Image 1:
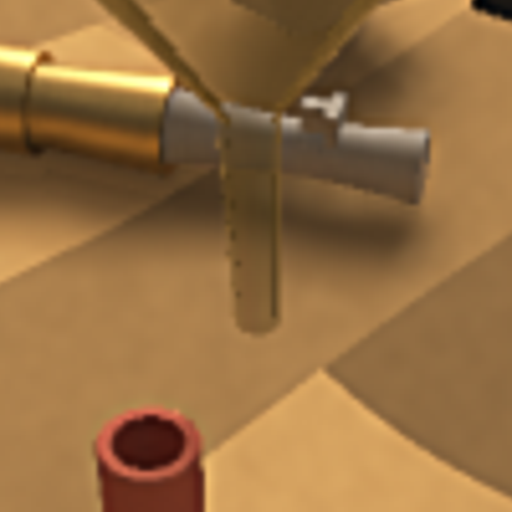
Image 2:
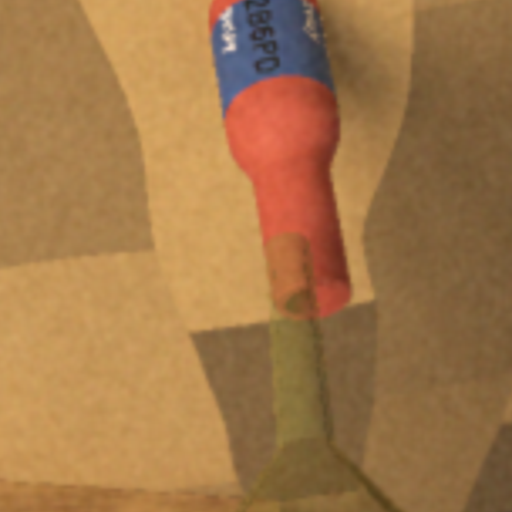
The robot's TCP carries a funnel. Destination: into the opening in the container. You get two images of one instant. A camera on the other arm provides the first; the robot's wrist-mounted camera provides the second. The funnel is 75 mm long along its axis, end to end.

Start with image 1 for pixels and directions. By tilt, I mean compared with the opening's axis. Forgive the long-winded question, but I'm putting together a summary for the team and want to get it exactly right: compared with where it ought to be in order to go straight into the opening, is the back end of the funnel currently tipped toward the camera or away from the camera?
Away

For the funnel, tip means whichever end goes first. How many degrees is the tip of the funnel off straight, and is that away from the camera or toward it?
4°, toward the camera

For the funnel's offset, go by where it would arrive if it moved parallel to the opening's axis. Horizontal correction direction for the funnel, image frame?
left

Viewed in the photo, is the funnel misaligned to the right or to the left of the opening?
Right

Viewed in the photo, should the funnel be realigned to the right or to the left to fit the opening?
Left

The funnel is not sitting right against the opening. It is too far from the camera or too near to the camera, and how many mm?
Too far from the camera, by 16.7 mm.
